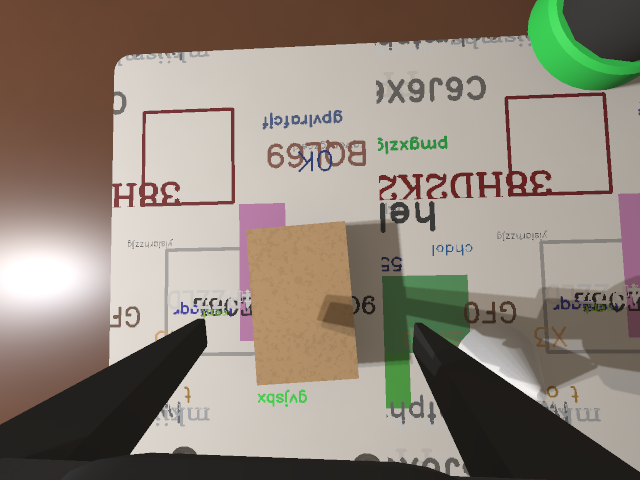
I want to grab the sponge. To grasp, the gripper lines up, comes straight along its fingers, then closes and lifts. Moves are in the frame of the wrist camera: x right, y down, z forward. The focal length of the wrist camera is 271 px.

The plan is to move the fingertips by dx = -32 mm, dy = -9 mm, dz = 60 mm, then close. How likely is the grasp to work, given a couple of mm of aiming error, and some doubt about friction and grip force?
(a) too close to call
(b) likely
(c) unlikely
c

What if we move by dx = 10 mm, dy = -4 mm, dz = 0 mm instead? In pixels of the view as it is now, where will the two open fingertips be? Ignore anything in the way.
(227, 322) and (434, 326)
